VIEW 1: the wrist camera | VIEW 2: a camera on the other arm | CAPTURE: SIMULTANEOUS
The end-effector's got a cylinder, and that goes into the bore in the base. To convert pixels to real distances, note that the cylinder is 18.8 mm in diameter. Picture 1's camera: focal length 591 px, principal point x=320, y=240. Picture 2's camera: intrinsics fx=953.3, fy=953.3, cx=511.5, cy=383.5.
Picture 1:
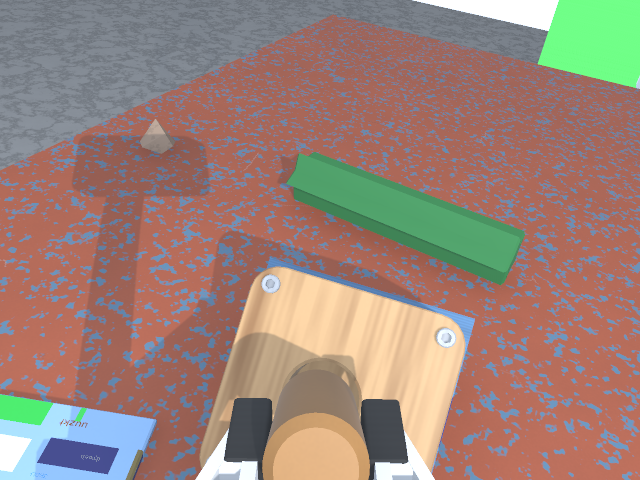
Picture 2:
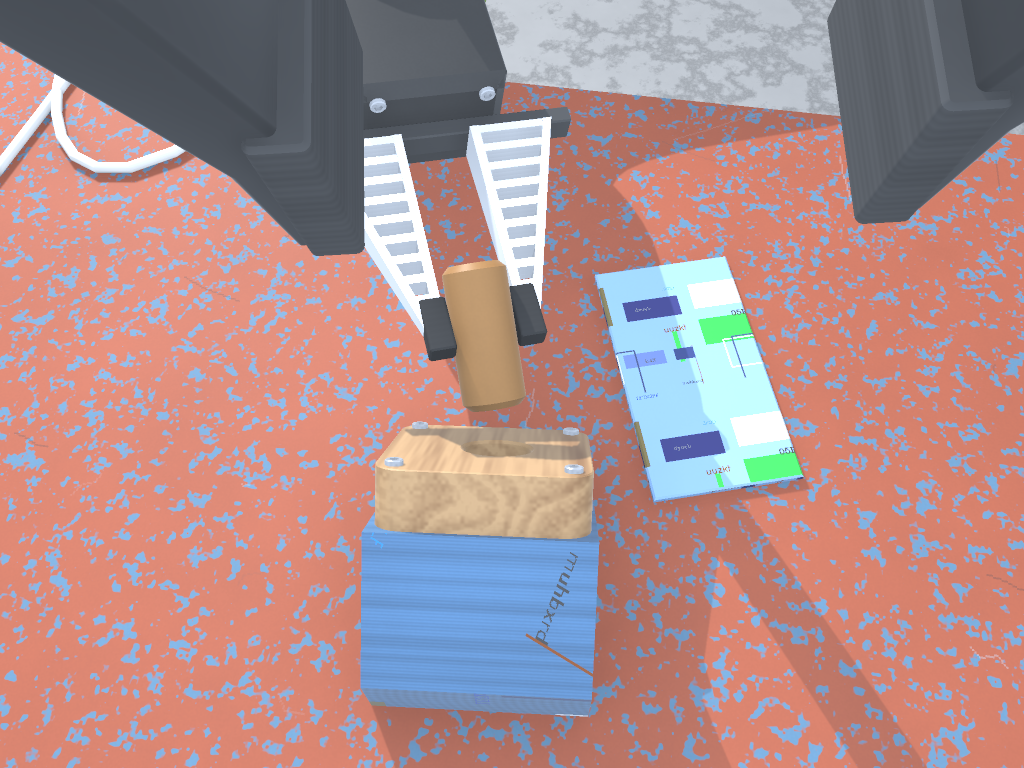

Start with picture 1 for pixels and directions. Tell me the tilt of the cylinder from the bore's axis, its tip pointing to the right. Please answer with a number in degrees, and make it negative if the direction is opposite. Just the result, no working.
-9

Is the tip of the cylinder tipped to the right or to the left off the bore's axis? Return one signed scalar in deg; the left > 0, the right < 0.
+9

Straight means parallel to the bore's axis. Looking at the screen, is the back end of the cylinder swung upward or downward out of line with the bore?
downward

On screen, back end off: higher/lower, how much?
Lower, 6°

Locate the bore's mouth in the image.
x=320, y=399

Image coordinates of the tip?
x=316, y=406

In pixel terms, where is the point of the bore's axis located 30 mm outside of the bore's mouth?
x=298, y=419

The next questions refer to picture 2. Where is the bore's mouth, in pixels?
x=497, y=447

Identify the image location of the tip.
x=495, y=406

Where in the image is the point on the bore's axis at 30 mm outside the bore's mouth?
x=500, y=346

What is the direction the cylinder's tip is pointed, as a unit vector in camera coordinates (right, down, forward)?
[0.15, 0.98, 0.09]

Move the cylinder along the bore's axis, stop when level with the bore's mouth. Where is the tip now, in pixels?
x=494, y=448

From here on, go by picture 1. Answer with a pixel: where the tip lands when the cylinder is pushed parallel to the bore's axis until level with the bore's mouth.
x=324, y=399
